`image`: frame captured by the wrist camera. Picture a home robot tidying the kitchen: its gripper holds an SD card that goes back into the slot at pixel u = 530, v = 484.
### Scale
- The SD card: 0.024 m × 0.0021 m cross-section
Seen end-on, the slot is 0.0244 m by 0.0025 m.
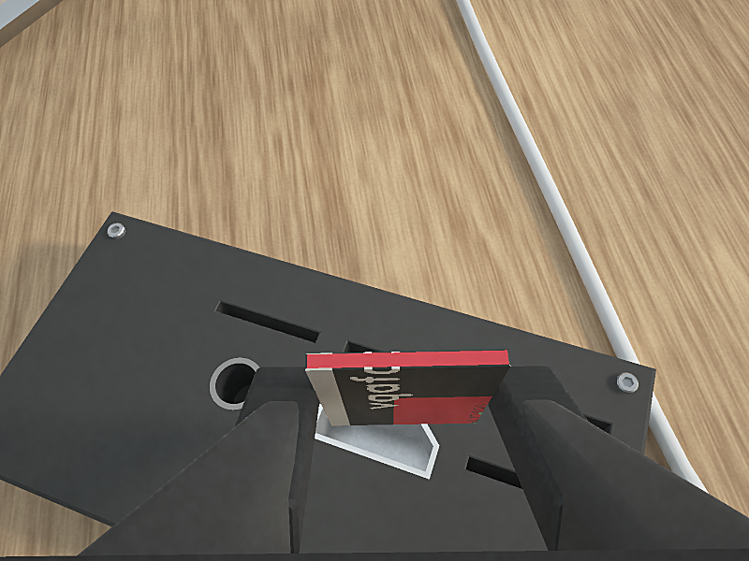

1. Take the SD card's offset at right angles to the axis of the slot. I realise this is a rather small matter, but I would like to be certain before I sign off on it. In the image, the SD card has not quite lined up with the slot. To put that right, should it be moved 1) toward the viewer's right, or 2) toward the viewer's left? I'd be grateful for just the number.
1
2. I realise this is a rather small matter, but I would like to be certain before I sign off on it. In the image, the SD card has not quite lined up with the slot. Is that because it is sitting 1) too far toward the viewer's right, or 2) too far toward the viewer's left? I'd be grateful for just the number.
2
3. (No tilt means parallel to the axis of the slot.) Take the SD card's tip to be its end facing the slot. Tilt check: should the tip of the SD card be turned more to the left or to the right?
right
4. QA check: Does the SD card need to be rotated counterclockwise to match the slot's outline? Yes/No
No
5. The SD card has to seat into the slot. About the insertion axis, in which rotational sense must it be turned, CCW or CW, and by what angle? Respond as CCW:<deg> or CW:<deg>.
CW:20
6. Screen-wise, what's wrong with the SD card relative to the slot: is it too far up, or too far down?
It's too far up on the screen.
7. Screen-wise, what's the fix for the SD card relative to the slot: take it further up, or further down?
Take it further down on the screen.
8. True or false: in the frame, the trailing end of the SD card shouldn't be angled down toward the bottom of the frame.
True
